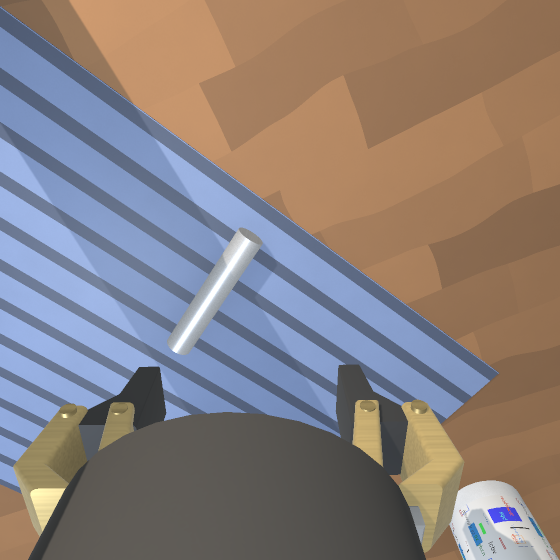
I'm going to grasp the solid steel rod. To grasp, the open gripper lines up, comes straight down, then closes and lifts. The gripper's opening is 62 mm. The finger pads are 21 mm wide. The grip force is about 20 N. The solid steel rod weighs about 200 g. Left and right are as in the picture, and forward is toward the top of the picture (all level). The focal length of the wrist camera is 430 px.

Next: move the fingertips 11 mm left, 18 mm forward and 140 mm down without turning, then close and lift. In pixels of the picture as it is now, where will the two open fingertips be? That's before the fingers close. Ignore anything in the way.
(195, 227) and (292, 227)

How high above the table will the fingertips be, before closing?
8 mm

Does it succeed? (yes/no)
no

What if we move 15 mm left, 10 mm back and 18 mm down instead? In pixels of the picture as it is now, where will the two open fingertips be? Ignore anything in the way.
(139, 382) and (293, 380)

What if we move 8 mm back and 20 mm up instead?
(152, 452) and (345, 449)
